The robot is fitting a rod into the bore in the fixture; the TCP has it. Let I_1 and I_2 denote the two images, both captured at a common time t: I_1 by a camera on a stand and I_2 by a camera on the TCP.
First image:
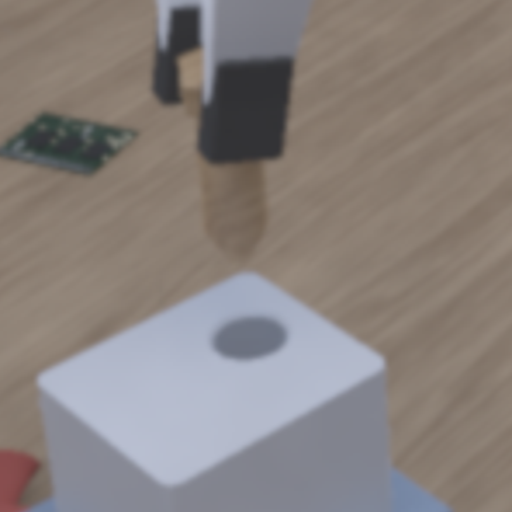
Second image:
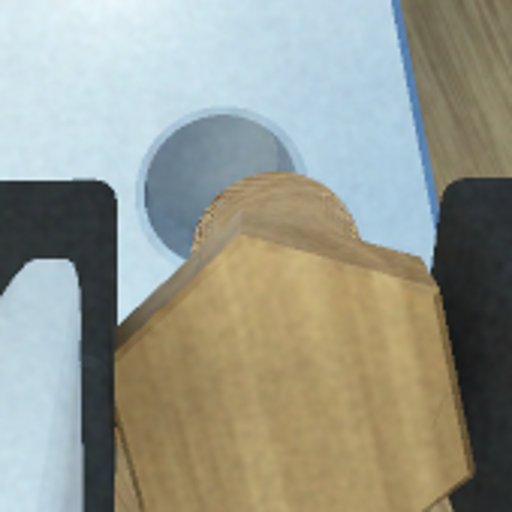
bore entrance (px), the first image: (249, 334)
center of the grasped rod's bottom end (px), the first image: (237, 253)
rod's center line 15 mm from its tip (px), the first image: (234, 208)
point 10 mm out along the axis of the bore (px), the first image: (247, 303)
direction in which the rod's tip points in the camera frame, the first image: [-0.04, 0.86, 0.51]
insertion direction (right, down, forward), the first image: [0.00, 0.90, 0.44]
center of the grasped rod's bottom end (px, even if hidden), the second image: (273, 234)
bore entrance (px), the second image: (221, 194)
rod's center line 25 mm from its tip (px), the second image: (277, 290)
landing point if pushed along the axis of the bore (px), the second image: (254, 194)
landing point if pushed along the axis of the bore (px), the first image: (244, 326)

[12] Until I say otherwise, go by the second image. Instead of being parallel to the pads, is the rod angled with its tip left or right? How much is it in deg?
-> 5° right

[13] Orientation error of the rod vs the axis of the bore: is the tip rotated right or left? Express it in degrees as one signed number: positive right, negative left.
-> 5

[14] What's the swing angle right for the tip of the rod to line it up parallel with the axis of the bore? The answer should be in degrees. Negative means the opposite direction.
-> -5
